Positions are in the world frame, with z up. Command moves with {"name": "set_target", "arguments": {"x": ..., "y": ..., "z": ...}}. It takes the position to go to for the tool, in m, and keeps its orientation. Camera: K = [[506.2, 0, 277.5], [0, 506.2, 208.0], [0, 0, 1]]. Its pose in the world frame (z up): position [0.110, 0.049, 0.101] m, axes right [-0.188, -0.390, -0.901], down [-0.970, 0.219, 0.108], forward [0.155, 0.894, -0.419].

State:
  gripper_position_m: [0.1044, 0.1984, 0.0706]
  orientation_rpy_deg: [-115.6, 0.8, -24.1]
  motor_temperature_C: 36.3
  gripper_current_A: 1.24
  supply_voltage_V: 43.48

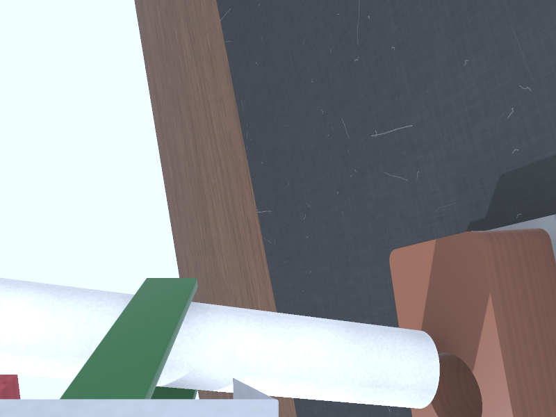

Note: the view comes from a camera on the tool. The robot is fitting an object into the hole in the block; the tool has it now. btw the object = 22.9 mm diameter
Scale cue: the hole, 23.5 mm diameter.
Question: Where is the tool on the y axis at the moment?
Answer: 0.1984 m

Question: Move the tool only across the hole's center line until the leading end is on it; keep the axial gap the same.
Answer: {"name": "set_target", "arguments": {"x": 0.0966, "y": 0.1940, "z": 0.0713}}

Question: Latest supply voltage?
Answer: 43.48 V

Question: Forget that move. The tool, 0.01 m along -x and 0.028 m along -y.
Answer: {"name": "set_target", "arguments": {"x": 0.0944, "y": 0.1704, "z": 0.0706}}
